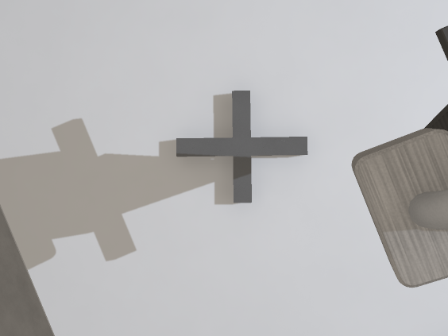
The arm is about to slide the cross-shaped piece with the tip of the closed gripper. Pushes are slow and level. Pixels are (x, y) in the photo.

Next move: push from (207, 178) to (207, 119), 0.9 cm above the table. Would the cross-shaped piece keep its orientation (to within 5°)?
No.
